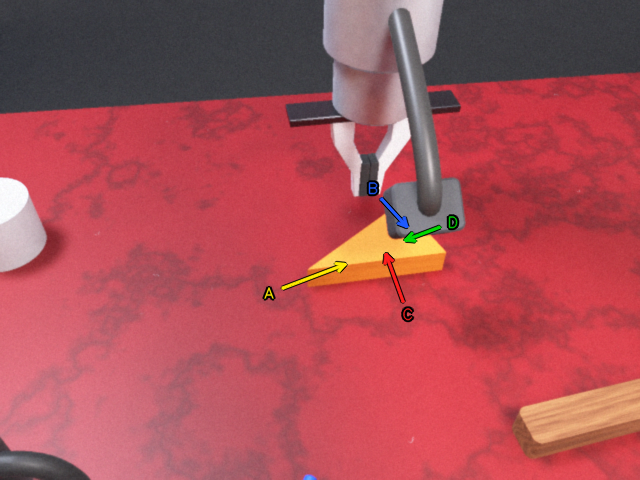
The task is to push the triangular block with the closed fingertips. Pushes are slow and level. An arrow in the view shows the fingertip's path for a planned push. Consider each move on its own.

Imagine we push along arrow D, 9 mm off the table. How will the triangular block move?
It slides along with almost no turn.

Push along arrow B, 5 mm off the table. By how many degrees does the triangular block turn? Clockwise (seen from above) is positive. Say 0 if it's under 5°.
16
